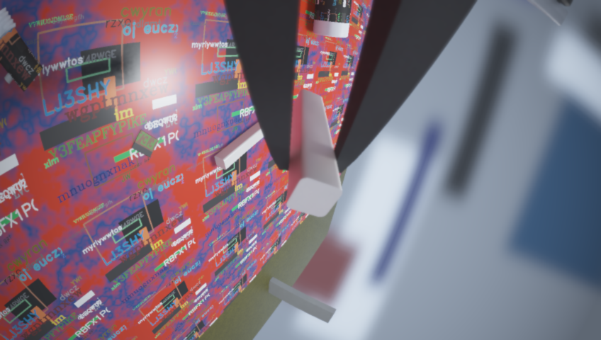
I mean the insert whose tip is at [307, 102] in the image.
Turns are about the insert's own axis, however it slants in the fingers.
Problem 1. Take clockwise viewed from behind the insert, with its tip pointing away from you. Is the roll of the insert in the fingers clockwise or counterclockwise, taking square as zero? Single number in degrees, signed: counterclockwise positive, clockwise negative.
-20

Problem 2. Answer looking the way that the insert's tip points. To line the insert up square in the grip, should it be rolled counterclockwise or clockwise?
Counterclockwise

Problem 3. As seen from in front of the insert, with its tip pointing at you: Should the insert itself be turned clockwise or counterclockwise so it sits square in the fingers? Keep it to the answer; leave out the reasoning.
Clockwise
